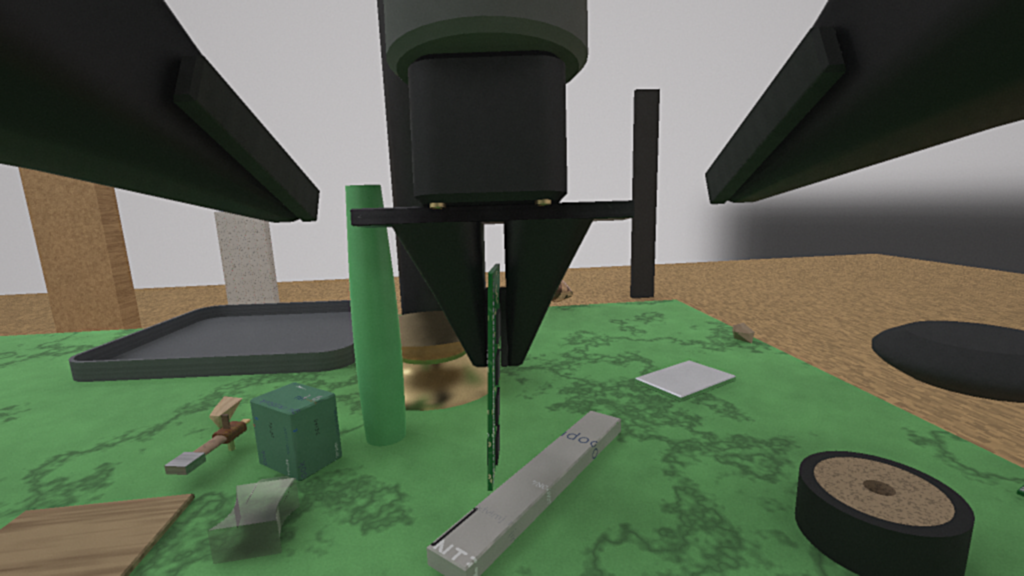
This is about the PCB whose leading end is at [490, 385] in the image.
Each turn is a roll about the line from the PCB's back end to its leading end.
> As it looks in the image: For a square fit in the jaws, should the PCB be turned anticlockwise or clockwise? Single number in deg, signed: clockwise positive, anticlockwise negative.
-2
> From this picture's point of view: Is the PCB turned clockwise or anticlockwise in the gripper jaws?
clockwise
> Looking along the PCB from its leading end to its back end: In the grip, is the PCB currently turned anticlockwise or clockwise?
clockwise
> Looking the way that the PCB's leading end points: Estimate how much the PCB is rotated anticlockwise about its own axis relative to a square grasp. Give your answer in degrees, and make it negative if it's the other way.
+2
